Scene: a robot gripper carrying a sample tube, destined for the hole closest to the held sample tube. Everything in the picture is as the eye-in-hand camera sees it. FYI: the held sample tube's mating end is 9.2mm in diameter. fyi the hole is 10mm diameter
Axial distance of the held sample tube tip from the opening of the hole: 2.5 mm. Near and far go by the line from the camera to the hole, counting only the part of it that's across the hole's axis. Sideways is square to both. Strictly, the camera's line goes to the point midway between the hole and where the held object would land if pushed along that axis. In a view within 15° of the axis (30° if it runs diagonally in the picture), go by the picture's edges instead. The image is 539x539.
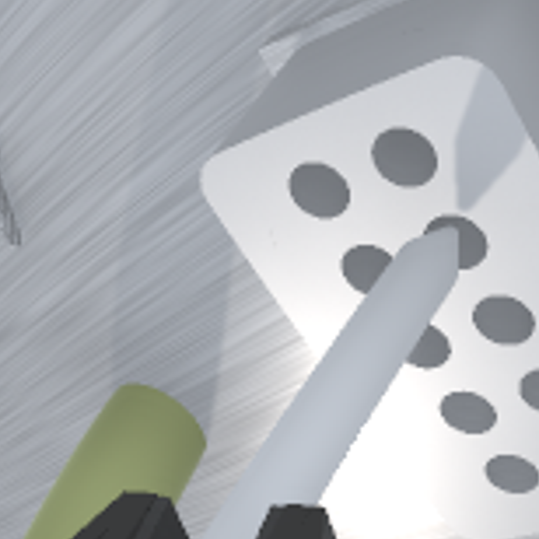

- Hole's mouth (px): (455, 242)
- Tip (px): (451, 232)
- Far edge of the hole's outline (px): (445, 266)
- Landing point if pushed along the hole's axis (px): (455, 222)
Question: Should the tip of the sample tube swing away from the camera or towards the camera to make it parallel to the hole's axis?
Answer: Away
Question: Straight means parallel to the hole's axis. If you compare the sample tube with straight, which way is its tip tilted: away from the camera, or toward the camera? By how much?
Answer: Toward the camera, 5 degrees
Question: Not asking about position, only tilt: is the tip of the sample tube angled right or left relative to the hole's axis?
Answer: Right
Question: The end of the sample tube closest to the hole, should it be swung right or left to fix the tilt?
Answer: It should be swung left.
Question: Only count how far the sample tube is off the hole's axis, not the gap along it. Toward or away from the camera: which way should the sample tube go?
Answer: Away from the camera
